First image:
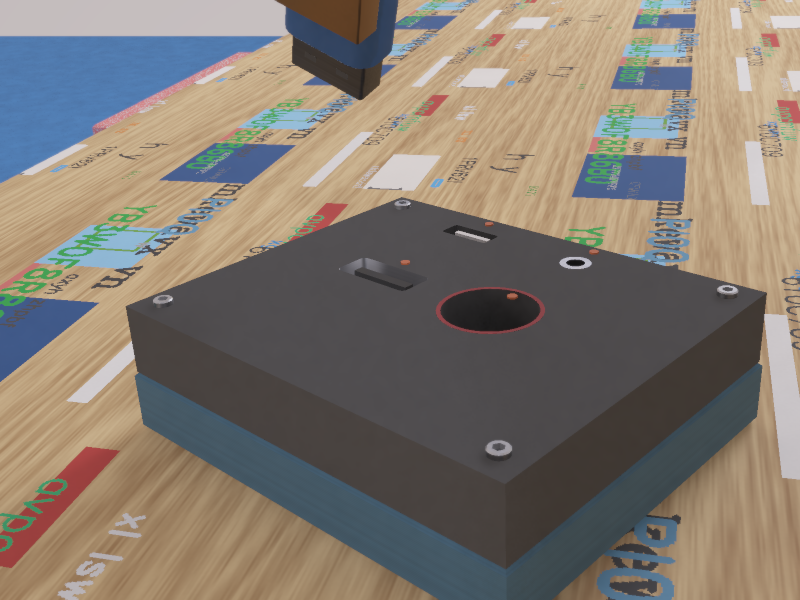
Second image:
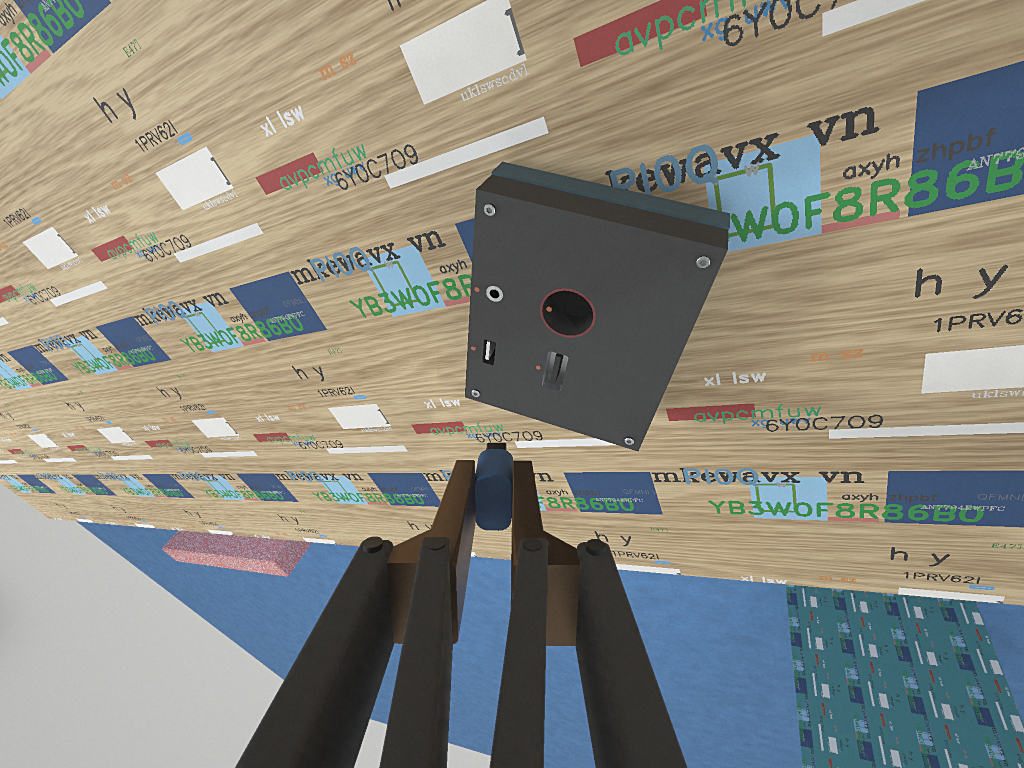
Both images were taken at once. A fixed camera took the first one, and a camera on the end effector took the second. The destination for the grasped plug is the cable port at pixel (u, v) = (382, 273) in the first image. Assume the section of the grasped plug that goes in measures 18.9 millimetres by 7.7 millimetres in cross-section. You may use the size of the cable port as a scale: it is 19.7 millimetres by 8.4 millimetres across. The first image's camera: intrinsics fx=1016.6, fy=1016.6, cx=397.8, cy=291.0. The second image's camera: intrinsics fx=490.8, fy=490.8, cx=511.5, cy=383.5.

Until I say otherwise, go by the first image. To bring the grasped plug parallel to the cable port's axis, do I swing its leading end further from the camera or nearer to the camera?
nearer
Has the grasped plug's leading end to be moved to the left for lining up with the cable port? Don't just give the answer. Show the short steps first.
Leading end at (335, 73), cable port at (382, 273)
Gap along the axis ≈ 38.3 mm
Pushed straight in, it lands at (348, 238)
Its miss has a component of 32.0 px to the left
Scale that way ≈ 4.5 px/mm
Offset = 32.0 / 4.5 = 7.1 mm
So: no
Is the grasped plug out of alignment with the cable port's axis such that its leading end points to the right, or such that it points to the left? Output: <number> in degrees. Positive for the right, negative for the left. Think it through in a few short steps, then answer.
Leading end at (335, 73)
10 mm back along its center line: (338, 36)
If it were straight, that would be at (332, 26)
The difference has a component of 6.1 px to the right
At about 4.75 px/mm, that's 6.1 / 4.75 = 1.3 mm
Its tail end leans asin(1.3 / 10) = 7° that way, so its leading end points to the left
So: -7
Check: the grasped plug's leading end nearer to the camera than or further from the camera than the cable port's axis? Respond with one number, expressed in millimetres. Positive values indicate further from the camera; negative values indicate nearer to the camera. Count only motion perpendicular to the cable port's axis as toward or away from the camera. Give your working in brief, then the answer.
The first image: leading end at (335, 73), cable port at (382, 273)
The second image: leading end at (496, 464), cable port at (554, 371)
Let g be the gap along the axis, d the offset away from the first image's camera, and s the offset to the right in the first image
s ≈ -7.1 mm
In the first image it looks 43.8 mm out along the axis: 0.92 g + 0.39 d + 0.01 s = 43.8
In the second image it looks -7.1 mm across the axis (right is positive): -0.59 d - 0.81 s = -7.1
Solving: g = 38.5 mm, d = 21.8 mm
So: 21.8
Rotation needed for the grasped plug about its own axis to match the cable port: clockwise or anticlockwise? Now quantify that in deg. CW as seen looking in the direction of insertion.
10 deg clockwise
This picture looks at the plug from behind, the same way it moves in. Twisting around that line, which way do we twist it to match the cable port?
Clockwise.
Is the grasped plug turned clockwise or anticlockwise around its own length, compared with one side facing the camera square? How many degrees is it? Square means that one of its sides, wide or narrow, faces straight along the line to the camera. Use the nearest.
34 deg clockwise
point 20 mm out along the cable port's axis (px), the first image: (377, 183)
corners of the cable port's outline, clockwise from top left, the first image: (336, 269), (364, 257), (430, 278), (402, 291)
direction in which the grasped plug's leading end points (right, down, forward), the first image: [-0.11, 0.61, 0.78]
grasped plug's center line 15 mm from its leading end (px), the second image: (495, 483)
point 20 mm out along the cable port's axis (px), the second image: (541, 403)
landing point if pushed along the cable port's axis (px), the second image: (525, 400)
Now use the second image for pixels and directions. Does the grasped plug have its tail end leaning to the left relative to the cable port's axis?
no
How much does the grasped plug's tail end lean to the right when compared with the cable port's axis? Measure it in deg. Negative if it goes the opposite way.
9
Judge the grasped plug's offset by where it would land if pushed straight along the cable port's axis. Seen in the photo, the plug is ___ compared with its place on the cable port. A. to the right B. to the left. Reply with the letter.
B
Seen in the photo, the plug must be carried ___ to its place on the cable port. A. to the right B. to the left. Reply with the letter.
A
